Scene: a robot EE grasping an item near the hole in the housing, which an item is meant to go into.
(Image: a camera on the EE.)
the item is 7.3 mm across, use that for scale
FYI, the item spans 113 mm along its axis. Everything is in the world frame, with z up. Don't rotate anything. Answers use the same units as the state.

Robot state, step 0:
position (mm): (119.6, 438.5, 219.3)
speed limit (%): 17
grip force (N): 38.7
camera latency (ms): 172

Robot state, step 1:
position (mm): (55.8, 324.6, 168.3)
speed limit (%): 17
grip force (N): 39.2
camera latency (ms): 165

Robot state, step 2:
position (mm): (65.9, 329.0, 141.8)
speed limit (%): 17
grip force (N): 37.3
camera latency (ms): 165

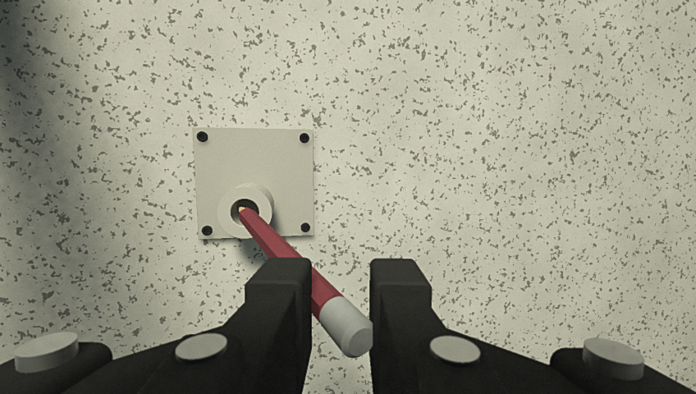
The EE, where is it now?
(65.9, 329.0, 141.8)
